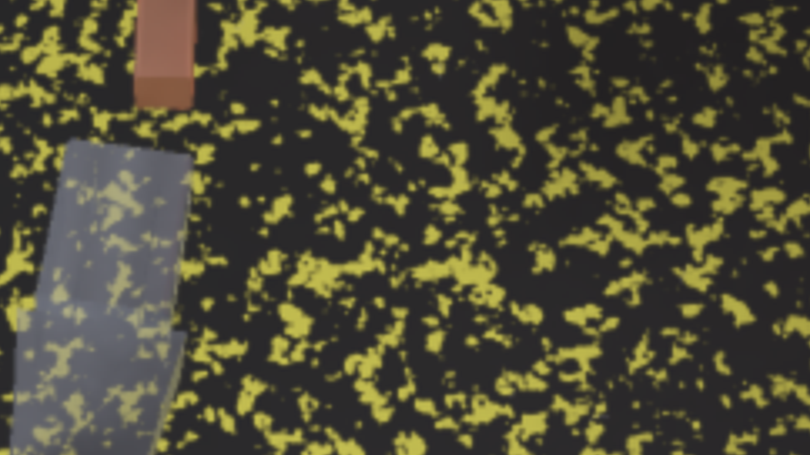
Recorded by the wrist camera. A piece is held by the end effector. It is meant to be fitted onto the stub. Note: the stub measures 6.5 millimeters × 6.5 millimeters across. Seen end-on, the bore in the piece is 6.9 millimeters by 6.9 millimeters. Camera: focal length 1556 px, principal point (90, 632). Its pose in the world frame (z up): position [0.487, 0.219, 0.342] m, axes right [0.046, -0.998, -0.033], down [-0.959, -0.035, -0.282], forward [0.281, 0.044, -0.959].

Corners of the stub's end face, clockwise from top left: (133, 76), (193, 77), (192, 109), (135, 109)

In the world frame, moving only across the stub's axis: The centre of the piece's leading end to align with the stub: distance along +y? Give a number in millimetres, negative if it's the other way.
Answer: -3
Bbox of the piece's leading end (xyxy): [65, 135, 196, 236]

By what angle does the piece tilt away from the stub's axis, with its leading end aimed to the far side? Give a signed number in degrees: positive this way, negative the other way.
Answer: 12

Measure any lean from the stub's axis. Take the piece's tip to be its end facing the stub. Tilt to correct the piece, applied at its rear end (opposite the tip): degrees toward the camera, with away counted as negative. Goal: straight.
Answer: -12°

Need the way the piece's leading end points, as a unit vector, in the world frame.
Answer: [0.99, -0.10, -0.13]

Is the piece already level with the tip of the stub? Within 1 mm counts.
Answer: No

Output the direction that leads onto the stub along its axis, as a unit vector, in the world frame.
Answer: [1.00, 0.00, 0.07]

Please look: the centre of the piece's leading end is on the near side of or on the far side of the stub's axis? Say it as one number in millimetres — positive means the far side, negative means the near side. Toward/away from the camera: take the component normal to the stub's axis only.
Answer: -3

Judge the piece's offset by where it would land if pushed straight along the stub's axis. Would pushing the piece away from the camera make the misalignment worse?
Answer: No

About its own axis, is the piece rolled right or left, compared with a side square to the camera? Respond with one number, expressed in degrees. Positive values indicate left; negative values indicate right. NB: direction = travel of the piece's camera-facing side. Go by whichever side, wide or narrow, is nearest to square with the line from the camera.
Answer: 4
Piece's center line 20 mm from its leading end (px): (100, 340)
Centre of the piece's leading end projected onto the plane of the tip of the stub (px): (132, 79)
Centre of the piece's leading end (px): (128, 188)

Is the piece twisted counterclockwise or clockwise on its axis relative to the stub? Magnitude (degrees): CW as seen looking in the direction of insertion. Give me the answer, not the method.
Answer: 4° clockwise
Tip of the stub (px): (163, 93)
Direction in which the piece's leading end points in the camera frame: [0.15, -0.90, 0.40]

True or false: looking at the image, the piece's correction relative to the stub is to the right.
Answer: True

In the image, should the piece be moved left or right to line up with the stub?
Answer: Right
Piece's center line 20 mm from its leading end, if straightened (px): (121, 361)
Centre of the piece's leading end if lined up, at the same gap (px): (159, 201)

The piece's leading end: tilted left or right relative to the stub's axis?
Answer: Right

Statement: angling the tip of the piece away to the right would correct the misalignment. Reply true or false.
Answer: false
